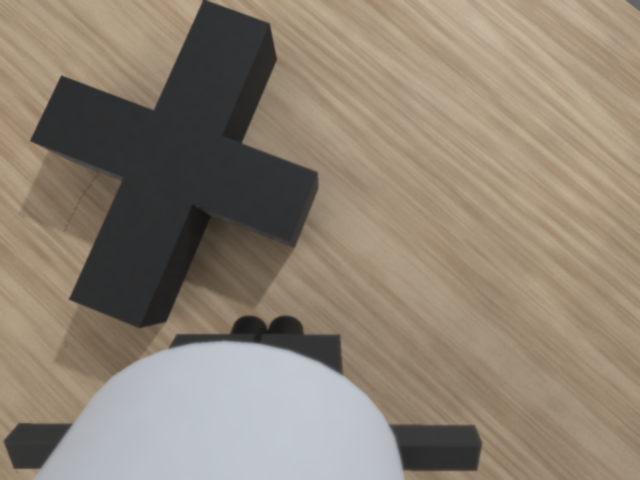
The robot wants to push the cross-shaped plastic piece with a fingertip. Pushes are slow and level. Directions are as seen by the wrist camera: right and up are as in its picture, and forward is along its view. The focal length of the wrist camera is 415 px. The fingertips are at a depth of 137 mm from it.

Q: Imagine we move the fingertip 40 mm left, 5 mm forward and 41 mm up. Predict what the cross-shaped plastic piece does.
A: It slides, and turns clockwise by about 25° (seen from above).
